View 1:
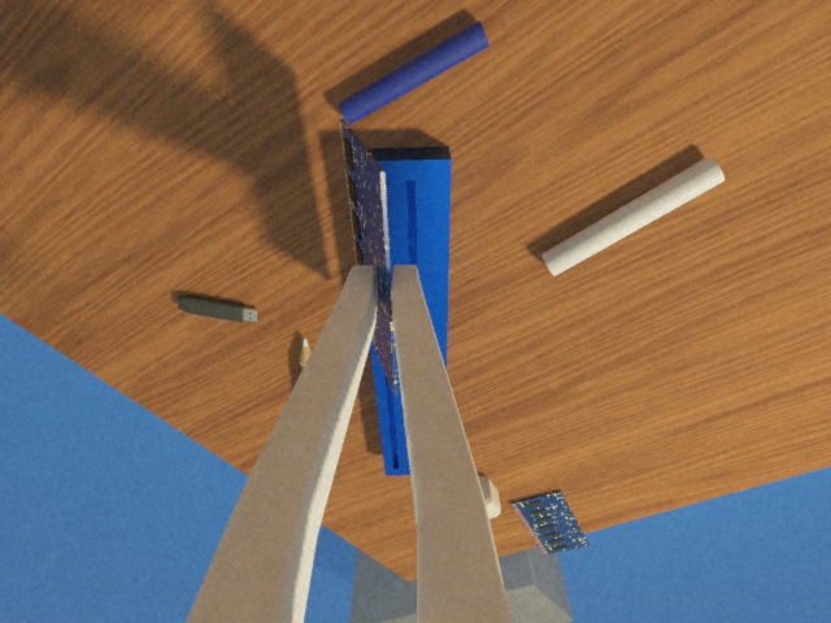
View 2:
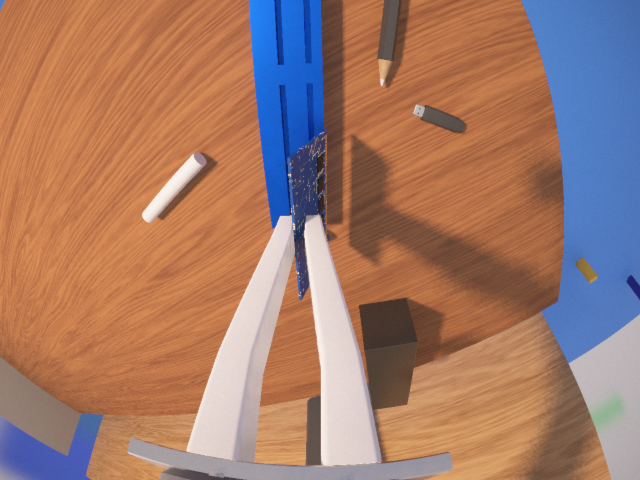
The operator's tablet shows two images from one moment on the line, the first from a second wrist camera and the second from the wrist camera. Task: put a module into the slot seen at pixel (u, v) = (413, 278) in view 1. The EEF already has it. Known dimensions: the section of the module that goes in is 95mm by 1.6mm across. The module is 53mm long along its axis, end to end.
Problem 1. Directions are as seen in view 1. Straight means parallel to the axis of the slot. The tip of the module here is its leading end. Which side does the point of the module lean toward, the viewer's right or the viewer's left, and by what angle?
The viewer's left, 19.5°
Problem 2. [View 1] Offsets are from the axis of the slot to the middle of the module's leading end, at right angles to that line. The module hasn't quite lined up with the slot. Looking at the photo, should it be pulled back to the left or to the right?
It should be pulled back to the right.
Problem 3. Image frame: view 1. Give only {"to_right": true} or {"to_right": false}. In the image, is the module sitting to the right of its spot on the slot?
{"to_right": false}
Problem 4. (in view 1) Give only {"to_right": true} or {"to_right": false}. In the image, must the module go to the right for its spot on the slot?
{"to_right": true}
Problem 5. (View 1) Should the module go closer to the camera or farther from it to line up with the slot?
Farther
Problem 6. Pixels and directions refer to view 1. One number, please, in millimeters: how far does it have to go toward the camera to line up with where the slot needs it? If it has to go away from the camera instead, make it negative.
-23.9 mm
